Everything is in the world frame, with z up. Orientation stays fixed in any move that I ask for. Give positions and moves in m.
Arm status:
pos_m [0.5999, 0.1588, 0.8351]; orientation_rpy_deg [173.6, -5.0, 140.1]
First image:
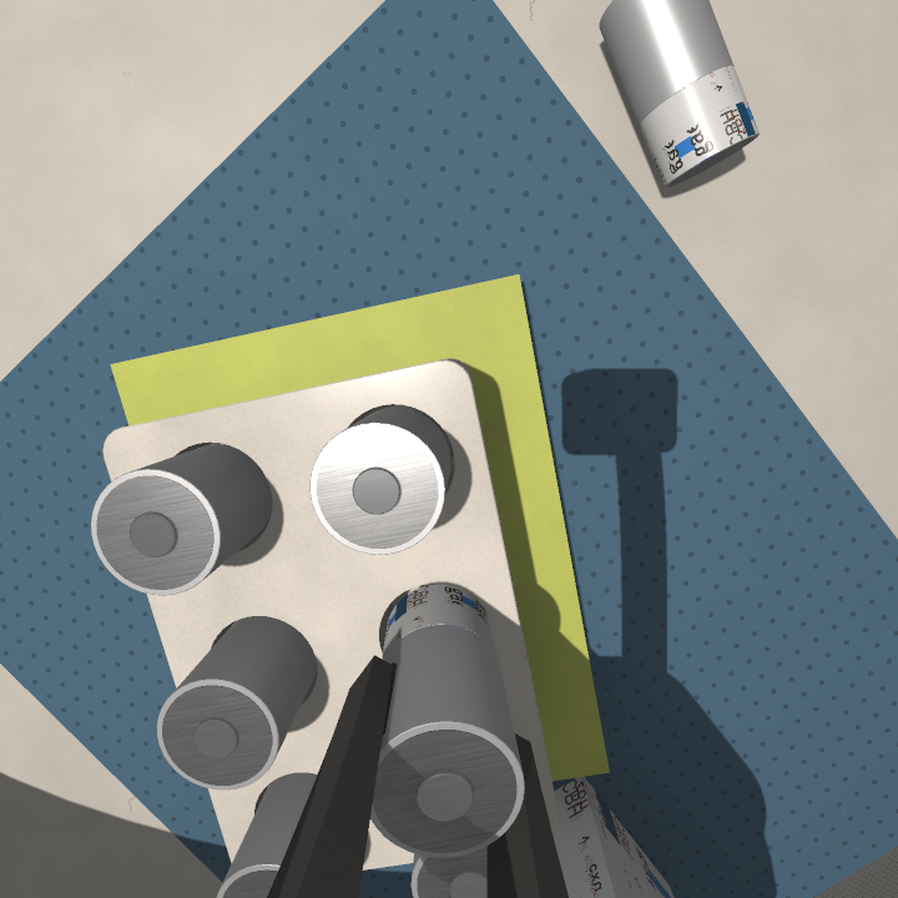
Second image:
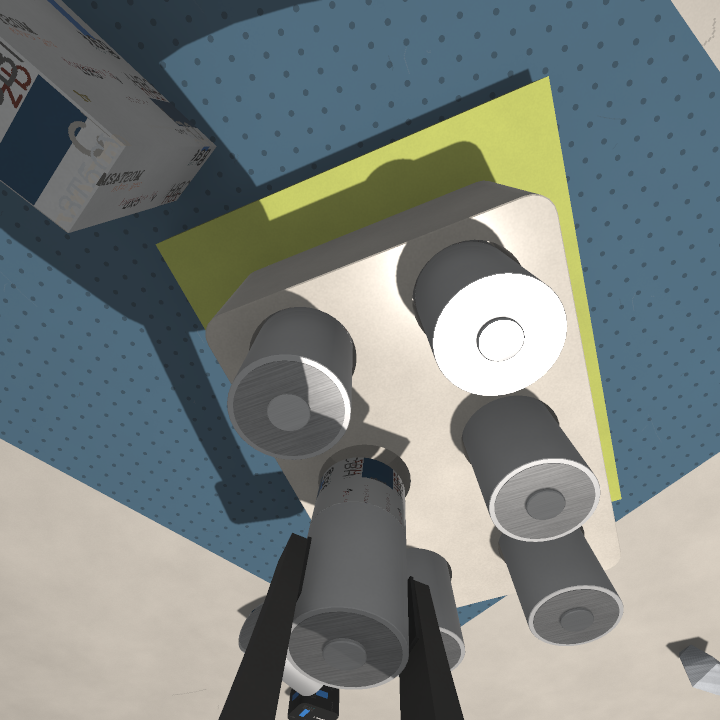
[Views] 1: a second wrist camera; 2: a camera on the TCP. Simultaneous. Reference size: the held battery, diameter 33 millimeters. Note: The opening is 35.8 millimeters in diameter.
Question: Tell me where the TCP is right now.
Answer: [0.5999, 0.1588, 0.8351]
